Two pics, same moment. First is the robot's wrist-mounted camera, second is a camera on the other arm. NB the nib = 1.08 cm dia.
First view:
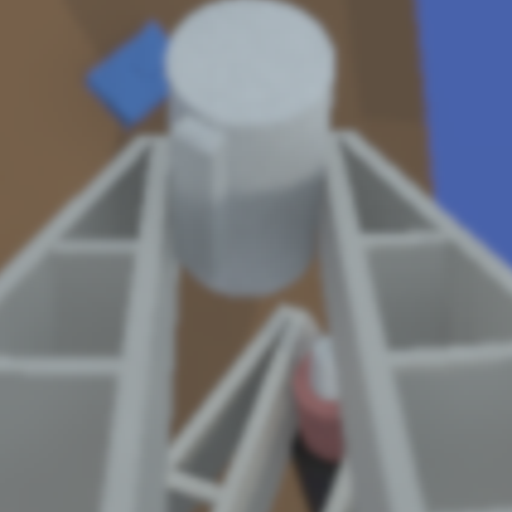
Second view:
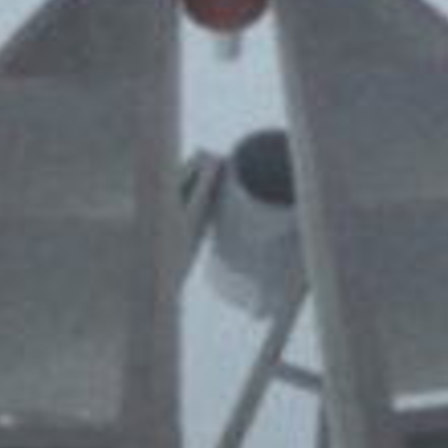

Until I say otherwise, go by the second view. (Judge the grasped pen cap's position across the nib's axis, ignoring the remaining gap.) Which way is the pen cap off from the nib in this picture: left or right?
right

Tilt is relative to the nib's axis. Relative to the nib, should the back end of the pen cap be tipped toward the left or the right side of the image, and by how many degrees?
Toward the right side, 8 degrees

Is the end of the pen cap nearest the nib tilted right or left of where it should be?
right

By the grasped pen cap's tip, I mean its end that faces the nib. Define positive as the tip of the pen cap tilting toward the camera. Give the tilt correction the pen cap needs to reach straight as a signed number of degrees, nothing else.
-3

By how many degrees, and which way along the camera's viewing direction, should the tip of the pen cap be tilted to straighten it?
3° away from the camera

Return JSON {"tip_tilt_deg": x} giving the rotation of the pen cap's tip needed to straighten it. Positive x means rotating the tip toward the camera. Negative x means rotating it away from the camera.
{"tip_tilt_deg": -3}
